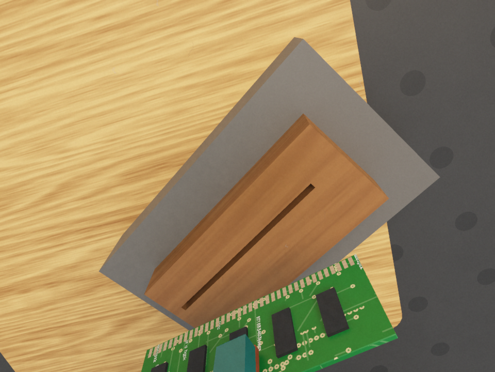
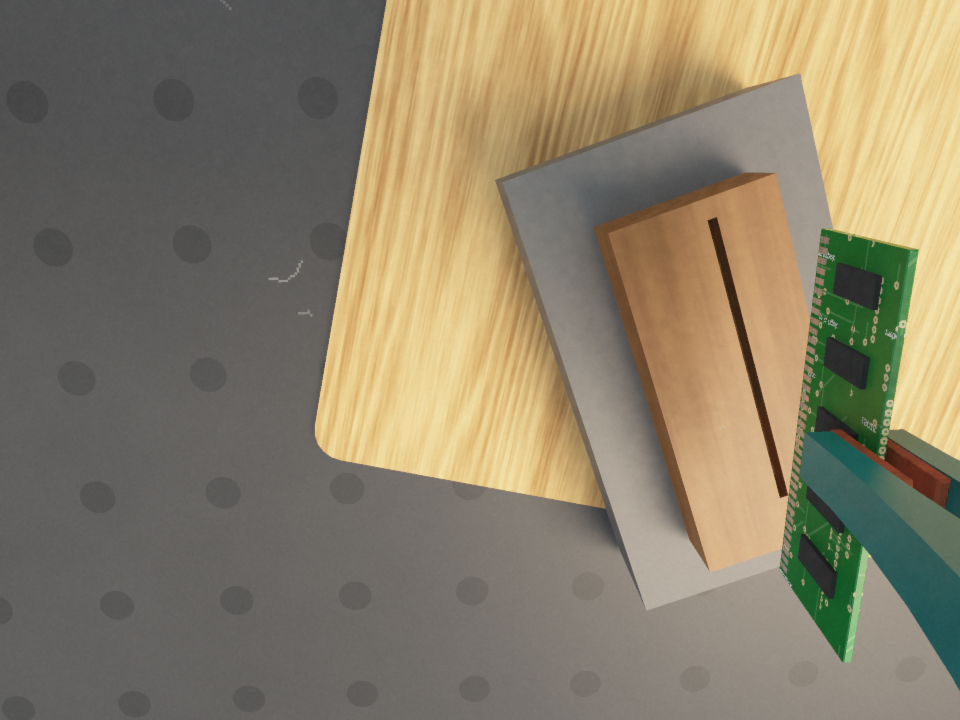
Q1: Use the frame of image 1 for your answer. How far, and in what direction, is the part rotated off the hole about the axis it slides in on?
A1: 19 degrees clockwise
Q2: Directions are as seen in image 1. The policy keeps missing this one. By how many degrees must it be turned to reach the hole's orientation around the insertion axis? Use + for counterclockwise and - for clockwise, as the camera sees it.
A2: 19°
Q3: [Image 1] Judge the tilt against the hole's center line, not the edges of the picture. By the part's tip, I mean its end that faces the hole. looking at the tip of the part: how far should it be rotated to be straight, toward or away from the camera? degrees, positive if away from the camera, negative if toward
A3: +2°
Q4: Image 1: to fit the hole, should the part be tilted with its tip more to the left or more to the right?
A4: right
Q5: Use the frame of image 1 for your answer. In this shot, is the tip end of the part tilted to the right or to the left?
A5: It's tilted to the left.
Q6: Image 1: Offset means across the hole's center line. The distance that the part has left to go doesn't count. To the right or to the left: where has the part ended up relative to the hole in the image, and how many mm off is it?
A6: To the right, 2.0 mm
